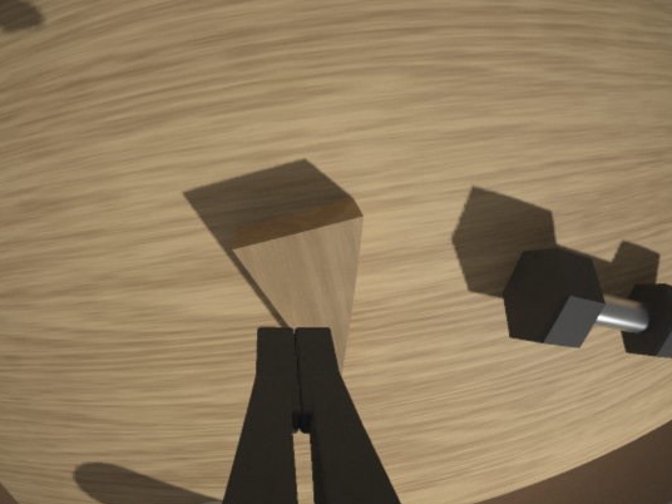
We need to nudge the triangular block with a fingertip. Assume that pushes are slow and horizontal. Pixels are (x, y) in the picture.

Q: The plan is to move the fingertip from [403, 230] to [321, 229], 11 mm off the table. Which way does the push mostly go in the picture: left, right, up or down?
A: left

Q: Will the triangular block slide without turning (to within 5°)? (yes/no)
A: no
